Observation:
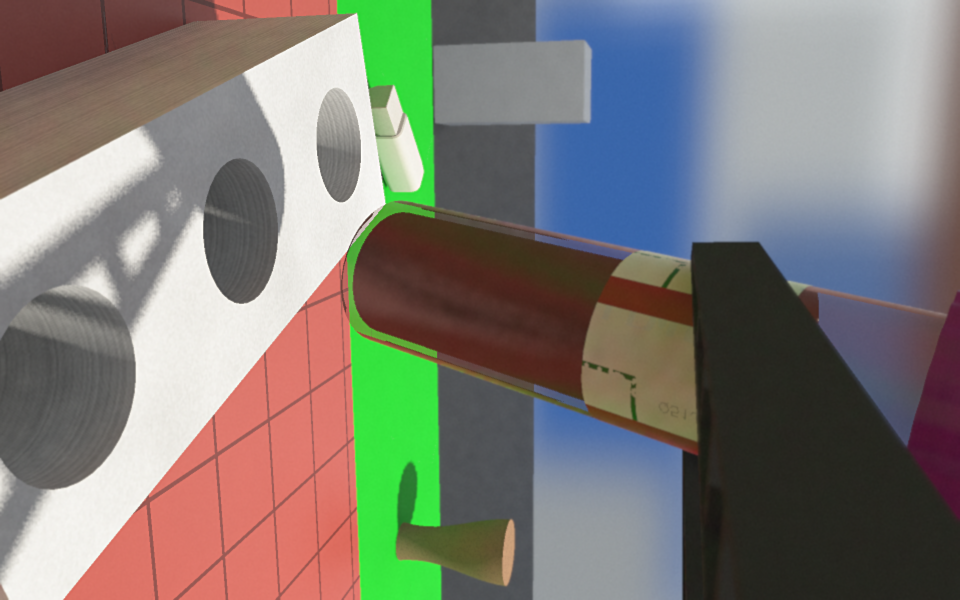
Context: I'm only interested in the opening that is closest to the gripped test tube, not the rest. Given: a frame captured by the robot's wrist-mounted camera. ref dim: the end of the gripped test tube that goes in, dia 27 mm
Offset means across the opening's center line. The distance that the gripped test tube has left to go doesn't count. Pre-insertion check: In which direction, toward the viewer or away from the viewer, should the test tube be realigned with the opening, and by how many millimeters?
Toward the viewer, 4.9 mm
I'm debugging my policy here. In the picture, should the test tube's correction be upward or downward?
Upward
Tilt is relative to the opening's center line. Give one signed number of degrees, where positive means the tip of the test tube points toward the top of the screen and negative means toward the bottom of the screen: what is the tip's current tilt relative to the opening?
10
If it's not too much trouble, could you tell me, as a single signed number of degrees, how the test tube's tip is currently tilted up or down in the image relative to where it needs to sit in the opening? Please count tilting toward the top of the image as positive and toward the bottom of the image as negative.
+10°
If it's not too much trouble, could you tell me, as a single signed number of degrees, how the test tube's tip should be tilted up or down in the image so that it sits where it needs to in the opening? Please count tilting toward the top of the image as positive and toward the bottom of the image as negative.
-10°
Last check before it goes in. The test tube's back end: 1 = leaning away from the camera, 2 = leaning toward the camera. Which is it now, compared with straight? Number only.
2
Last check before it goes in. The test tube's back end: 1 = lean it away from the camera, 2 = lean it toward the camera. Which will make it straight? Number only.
1
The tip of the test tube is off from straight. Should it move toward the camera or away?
toward
